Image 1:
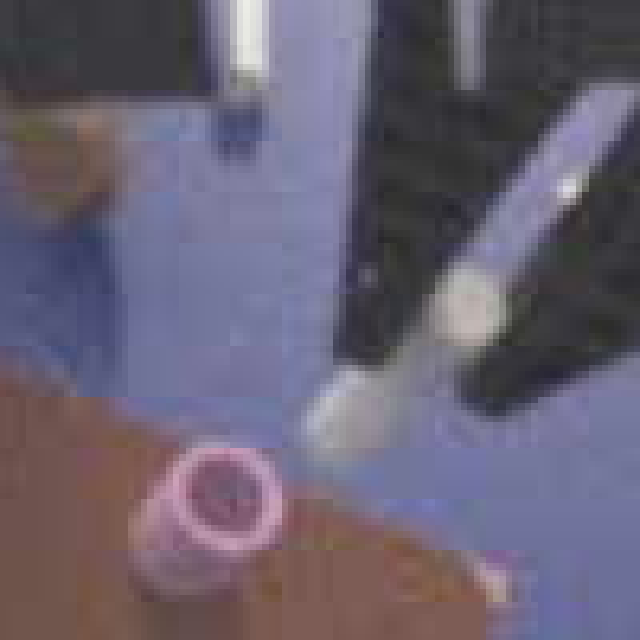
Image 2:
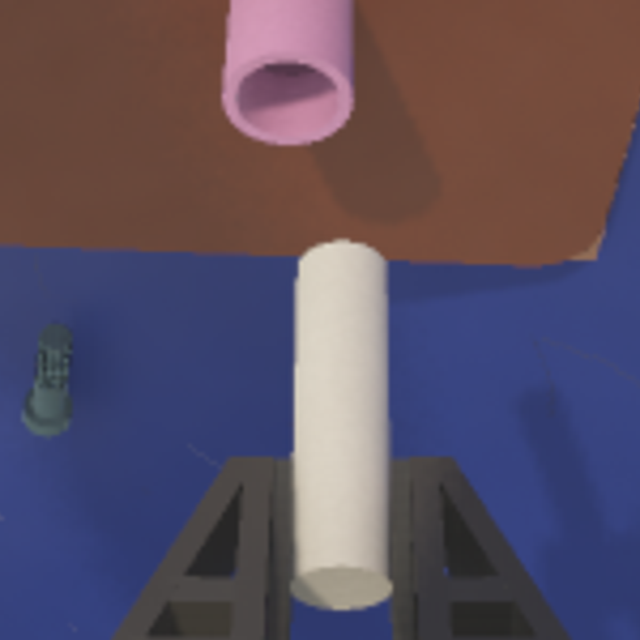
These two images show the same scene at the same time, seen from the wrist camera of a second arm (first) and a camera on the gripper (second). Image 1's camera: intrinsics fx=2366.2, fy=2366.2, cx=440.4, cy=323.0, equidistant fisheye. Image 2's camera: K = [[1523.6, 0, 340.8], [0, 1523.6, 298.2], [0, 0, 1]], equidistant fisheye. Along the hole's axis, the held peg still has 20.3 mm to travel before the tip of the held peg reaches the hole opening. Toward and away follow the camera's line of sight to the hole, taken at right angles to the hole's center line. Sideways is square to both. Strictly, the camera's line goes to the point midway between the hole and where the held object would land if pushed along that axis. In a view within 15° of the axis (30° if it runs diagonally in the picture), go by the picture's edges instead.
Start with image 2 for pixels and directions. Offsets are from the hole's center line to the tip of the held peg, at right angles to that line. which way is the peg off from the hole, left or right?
right
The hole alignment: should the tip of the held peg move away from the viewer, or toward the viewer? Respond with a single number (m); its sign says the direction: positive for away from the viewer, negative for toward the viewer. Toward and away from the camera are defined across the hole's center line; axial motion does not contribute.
-0.0004
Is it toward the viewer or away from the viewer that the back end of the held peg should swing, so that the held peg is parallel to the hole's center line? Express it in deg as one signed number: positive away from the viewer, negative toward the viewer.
-2
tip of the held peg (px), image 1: (340, 437)
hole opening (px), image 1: (226, 496)
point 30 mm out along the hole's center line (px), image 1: (330, 372)
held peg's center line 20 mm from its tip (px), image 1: (419, 352)
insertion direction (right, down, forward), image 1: [-0.41, 0.46, 0.79]
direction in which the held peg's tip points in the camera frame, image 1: [-0.41, 0.44, 0.80]
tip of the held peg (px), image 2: (342, 269)
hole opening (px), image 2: (287, 99)
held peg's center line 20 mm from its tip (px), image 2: (341, 469)
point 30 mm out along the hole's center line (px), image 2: (278, 356)
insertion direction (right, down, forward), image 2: [0.00, -0.79, 0.61]
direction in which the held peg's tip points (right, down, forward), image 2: [0.00, -0.81, 0.59]
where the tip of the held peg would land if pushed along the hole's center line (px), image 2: (343, 104)
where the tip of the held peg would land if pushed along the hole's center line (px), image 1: (270, 516)
